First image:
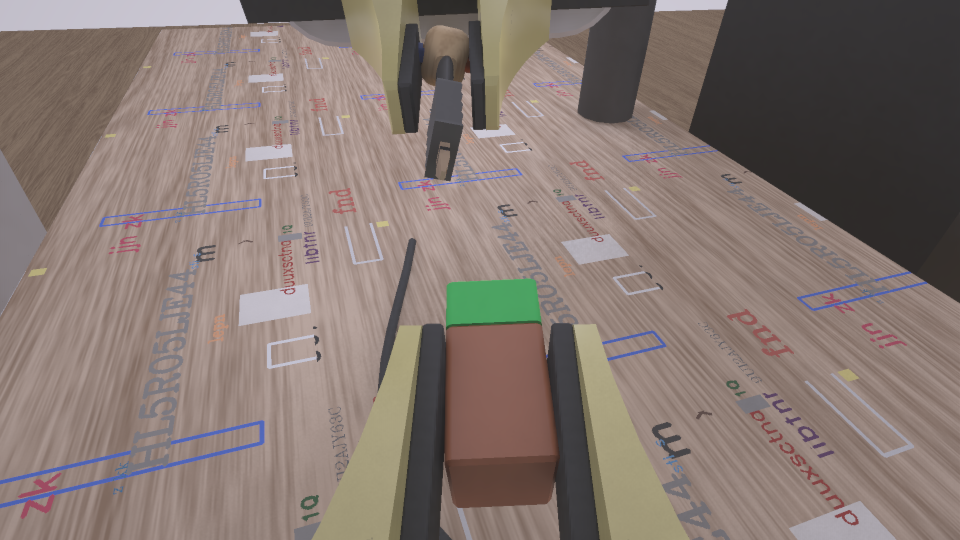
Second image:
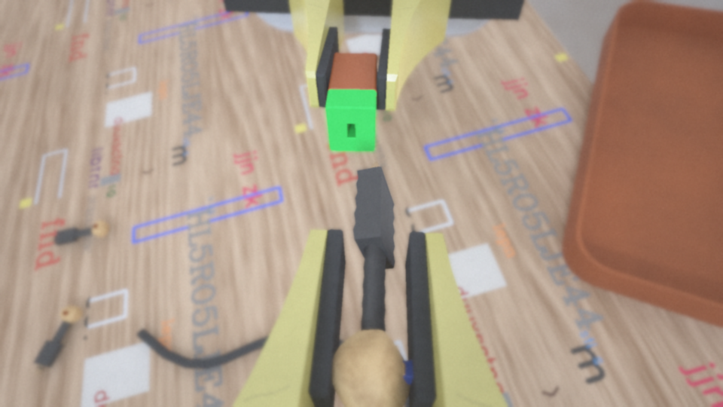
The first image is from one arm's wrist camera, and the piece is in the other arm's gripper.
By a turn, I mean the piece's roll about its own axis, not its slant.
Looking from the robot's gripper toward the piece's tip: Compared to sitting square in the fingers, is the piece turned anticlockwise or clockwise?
Anticlockwise
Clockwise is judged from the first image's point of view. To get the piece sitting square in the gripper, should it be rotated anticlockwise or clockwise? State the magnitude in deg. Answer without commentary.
Anticlockwise, 15°
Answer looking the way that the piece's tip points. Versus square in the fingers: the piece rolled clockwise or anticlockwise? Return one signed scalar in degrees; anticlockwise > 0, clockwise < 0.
15
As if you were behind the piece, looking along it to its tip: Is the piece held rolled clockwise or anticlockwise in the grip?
Anticlockwise
